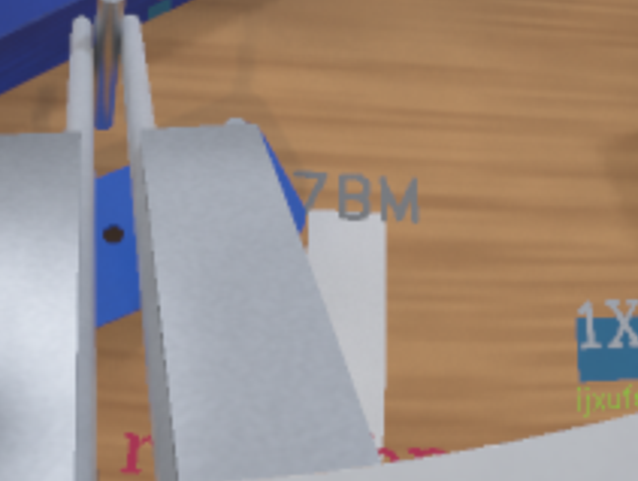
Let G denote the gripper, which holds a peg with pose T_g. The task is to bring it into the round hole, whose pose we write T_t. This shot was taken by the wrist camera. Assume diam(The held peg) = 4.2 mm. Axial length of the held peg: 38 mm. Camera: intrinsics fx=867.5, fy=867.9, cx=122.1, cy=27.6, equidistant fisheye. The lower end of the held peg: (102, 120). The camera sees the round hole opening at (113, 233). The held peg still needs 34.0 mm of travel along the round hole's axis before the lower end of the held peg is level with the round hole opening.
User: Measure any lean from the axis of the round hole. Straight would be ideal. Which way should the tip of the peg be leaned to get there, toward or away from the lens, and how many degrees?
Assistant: Away from the lens, 2°
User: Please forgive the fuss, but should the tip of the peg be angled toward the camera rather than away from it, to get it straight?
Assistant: No
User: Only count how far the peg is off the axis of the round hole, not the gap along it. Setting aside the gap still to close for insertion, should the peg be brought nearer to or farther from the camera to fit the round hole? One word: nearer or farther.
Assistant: nearer
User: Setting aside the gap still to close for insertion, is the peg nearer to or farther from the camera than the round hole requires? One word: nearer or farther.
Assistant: farther
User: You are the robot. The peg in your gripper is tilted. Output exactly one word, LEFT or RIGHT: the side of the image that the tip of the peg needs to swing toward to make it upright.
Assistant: RIGHT
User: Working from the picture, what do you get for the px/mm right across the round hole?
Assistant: 4.7
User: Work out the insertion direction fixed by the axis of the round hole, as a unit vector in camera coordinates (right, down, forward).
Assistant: [0.05, 0.54, 0.84]
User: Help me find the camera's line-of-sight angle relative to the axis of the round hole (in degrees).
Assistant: 19
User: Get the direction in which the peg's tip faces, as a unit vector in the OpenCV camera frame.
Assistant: [-0.06, 0.58, 0.82]
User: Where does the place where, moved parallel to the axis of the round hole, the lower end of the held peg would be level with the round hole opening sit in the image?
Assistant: (112, 190)
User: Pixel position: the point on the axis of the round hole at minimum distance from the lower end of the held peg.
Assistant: (102, 171)
